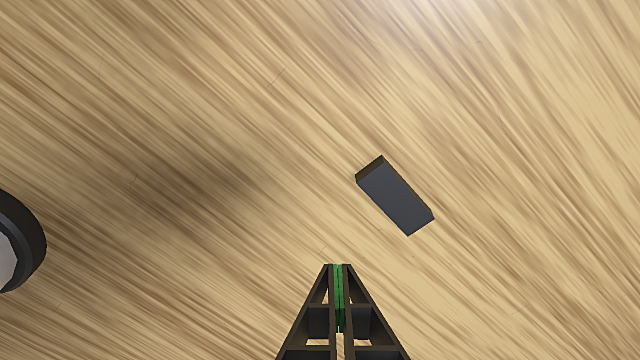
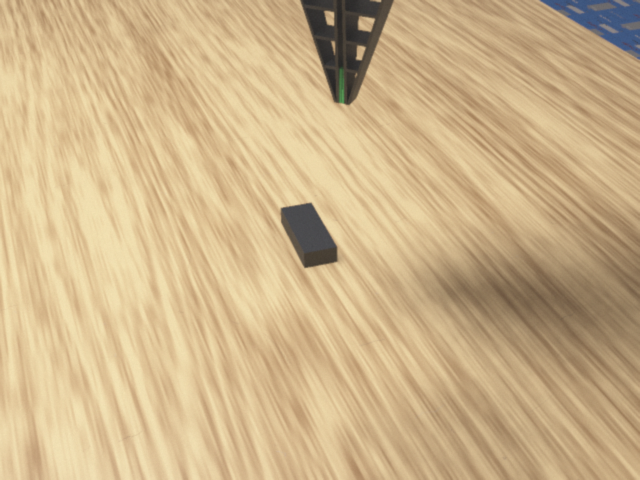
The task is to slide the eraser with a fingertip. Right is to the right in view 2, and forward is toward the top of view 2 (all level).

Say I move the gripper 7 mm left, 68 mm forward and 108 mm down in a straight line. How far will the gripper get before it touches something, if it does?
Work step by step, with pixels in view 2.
Path of the gripper's tip: (345, 99) to (330, 201)
Height above the table: 135 mm to 27 mm
Nothing is in the way.
Answer: All the way
